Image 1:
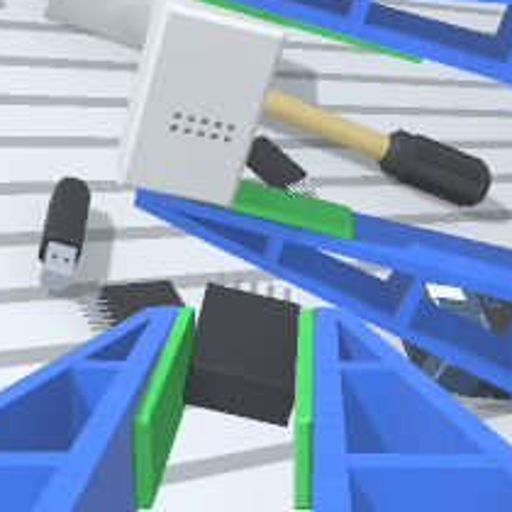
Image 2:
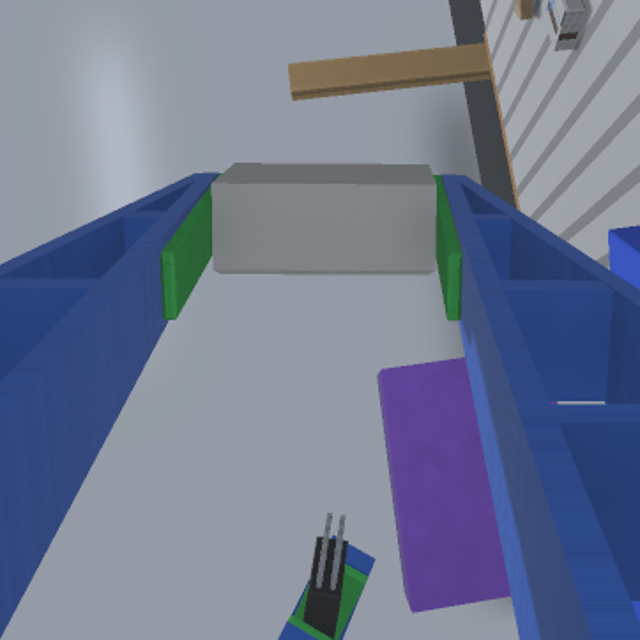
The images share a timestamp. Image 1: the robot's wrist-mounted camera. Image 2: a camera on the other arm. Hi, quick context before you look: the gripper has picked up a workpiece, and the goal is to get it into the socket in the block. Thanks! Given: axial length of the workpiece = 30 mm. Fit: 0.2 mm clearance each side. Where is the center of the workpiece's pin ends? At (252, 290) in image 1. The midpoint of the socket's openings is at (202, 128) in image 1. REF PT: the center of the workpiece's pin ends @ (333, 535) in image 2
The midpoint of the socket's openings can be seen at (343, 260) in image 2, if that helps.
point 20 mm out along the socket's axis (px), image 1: (207, 185)
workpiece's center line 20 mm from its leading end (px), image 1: (244, 356)
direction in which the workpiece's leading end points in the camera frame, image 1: [0.00, -0.40, 0.92]
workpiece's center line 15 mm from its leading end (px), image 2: (322, 600)
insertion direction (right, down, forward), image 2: [0.01, -0.99, -0.11]
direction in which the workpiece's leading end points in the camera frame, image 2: [0.16, -0.95, -0.28]
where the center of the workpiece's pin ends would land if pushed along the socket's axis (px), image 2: (334, 268)
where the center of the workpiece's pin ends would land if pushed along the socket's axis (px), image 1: (231, 127)
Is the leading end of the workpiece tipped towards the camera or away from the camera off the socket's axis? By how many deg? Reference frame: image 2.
10° towards
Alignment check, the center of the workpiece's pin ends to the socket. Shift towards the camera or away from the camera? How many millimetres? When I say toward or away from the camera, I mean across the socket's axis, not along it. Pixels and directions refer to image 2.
4.9 mm away
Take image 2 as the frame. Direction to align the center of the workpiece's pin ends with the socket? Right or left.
right
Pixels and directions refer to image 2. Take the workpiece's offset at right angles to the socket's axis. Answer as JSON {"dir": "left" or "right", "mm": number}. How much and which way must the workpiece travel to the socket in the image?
{"dir": "right", "mm": 1.7}
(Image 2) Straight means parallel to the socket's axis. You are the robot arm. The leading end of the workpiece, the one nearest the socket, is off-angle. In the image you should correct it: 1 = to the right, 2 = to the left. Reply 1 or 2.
2
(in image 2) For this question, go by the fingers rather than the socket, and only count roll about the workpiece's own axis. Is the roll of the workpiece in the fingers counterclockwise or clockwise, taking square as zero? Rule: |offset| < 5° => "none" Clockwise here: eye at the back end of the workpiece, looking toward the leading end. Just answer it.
clockwise
